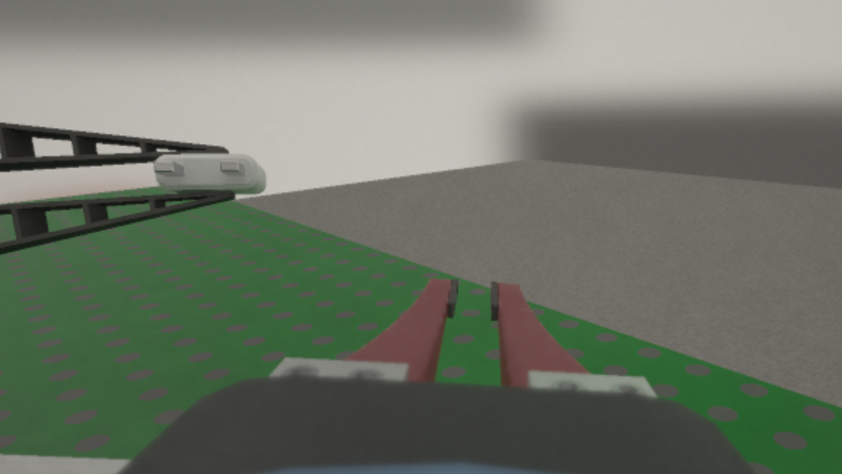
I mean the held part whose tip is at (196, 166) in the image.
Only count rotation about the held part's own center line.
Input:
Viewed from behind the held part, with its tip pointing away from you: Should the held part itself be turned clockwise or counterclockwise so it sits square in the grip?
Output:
clockwise
